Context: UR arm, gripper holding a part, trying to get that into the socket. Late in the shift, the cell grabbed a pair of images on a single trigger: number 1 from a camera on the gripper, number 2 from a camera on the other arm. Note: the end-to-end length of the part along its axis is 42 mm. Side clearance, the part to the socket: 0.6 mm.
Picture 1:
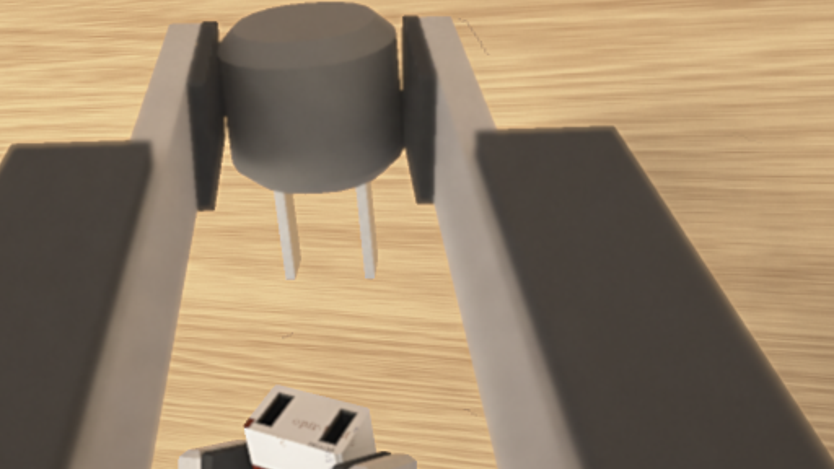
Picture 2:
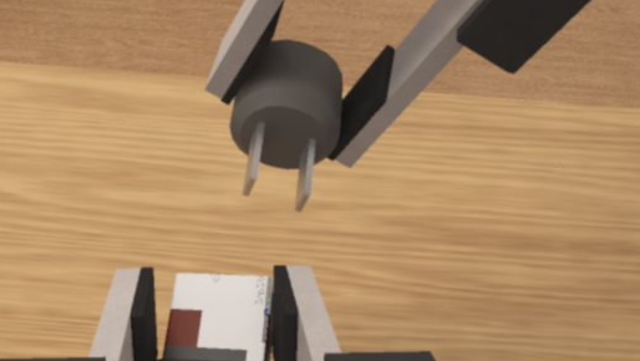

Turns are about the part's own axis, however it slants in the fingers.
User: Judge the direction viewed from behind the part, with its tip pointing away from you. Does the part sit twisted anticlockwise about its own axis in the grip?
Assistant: No
